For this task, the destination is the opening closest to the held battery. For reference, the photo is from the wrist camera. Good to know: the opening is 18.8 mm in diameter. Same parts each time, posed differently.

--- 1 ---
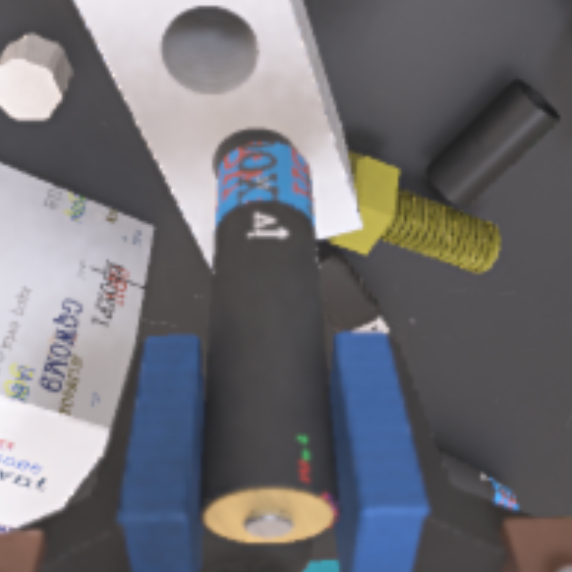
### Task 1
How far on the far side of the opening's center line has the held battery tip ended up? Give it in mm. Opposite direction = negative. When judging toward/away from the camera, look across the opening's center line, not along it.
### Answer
-5.9

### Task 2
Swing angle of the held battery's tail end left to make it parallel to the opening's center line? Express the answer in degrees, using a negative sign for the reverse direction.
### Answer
-1

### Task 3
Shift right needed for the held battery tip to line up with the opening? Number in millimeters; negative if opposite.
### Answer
-1.6

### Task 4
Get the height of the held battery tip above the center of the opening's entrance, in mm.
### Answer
12.5 mm

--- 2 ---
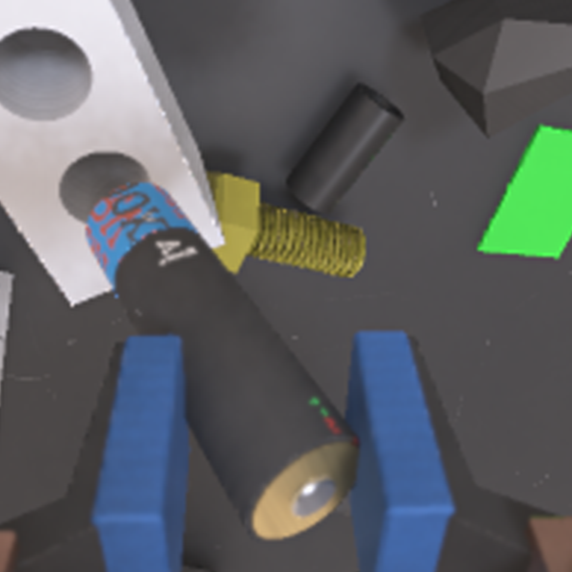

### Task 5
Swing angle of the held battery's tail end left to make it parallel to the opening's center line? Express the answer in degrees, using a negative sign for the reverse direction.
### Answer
17

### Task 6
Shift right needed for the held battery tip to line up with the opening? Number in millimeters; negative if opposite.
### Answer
-4.4

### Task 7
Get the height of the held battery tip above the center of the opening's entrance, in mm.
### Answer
12.4 mm

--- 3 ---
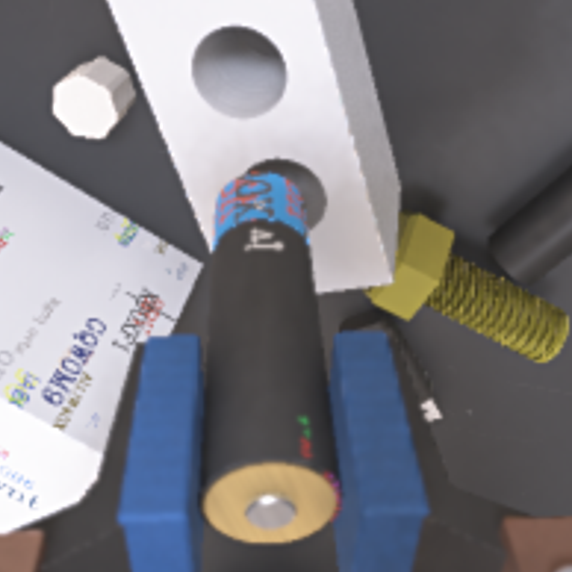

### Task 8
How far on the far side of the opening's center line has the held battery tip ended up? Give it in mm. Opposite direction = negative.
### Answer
1.7

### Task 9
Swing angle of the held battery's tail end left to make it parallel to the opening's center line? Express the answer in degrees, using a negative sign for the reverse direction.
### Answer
13

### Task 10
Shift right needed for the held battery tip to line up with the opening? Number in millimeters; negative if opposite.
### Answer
3.4

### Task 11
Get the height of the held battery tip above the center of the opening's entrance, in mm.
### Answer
4.0 mm

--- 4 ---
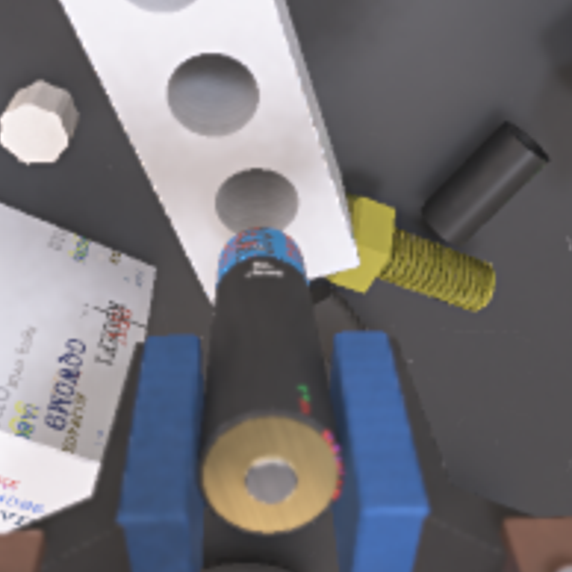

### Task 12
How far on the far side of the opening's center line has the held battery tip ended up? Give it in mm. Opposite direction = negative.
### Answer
6.3

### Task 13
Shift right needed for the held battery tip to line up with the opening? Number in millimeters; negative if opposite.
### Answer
-0.5

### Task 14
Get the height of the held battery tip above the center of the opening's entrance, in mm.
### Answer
14.3 mm

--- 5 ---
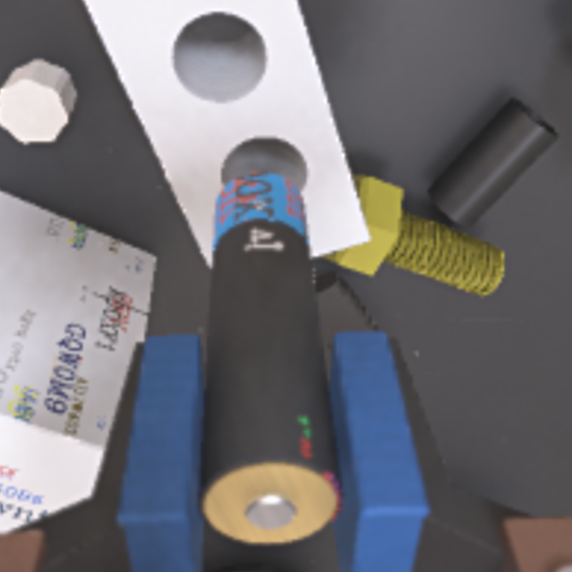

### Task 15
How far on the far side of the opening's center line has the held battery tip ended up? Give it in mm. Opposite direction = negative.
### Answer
1.2

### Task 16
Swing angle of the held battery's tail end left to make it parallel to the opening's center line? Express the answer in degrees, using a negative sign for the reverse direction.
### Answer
-1

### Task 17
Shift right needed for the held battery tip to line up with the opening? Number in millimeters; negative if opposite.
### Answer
1.5

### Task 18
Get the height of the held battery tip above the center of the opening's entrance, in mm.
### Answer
11.6 mm
